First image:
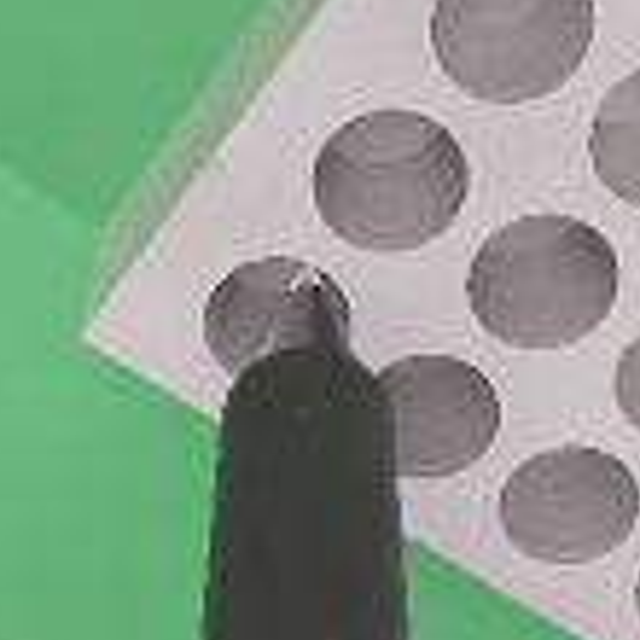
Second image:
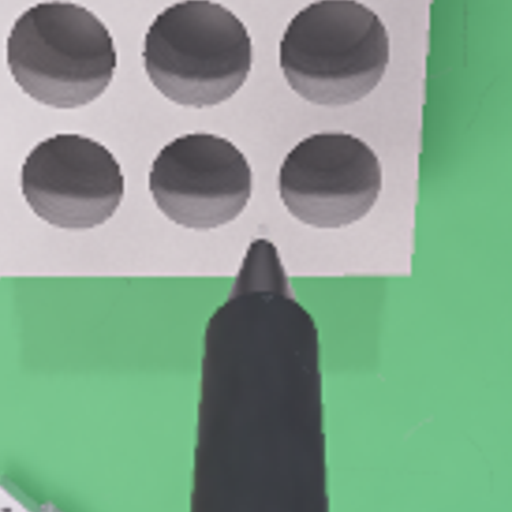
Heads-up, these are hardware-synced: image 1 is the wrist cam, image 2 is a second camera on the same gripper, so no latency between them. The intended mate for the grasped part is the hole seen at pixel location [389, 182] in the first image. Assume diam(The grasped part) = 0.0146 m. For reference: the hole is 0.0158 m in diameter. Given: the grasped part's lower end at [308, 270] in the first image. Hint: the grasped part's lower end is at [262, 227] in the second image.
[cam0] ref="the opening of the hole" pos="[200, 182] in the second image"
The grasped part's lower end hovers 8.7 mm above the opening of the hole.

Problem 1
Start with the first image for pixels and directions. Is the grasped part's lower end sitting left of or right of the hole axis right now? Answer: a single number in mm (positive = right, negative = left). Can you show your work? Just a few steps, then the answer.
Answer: Leading end at [308, 270], hole at [389, 182]
Gap along the axis ≈ 8.7 mm
Pushed straight in, it lands at [307, 233]
Its miss has a component of 86.6 px left
Scale that way ≈ 9.85 px/mm
Offset = 86.6 / 9.85 = 8.8 mm
So: -8.8
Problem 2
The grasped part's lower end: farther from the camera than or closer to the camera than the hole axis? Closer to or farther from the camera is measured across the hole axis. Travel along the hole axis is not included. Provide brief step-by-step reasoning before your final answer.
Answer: The first image: leading end at [308, 270], hole at [389, 182]
The second image: leading end at [262, 227], hole at [200, 182]
Let g be the gap along the axis, d the offset away from the first image's camera, and s the offset to the right in the first image
s ≈ -8.8 mm
In the first image it looks 7.4 mm out along the axis: 0.4 g + 0.92 d + 0.05 s = 7.4
In the second image it looks 5.8 mm out along the axis: 0.39 g - 0.66 d - 0.64 s = 5.8
Solving: g = 8.6 mm, d = 4.8 mm
So: Farther
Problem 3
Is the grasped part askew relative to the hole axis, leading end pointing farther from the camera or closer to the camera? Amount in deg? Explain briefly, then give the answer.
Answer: Leading end at [308, 270]
50 mm back along its center line: [306, 540]
If it were straight, that would be at [318, 557]
The difference has a component of 18.0 px closer to the camera
At about 10.96 px/mm, that's 18.0 / 10.96 = 1.6 mm
Its rear end leans asin(1.6 / 50) = 2° that way, so its leading end points farther from the camera
So: 2 degrees farther
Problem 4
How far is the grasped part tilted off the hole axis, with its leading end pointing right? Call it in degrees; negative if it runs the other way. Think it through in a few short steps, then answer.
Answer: Leading end at [308, 270]
50 mm back along its center line: [306, 540]
If it were straight, that would be at [318, 557]
The difference has a component of 10.3 px left
At about 13.21 px/mm, that's 10.3 / 13.21 = 0.8 mm
Its rear end leans asin(0.8 / 50) = 1° that way, so its leading end points right
So: +1
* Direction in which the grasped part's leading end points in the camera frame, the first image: [0.04, -0.47, 0.88]
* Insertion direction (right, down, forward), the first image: [0.02, -0.50, 0.87]
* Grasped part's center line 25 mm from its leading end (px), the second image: [261, 314]
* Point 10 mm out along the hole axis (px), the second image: [198, 209]
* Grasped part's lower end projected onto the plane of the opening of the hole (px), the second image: [261, 203]
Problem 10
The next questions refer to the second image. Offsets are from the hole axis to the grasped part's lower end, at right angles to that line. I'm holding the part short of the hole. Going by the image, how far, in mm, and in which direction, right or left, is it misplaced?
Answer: 9.5 mm, right
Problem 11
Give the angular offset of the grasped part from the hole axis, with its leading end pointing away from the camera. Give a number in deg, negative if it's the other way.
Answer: -2
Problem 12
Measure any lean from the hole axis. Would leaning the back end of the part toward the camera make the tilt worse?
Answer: No
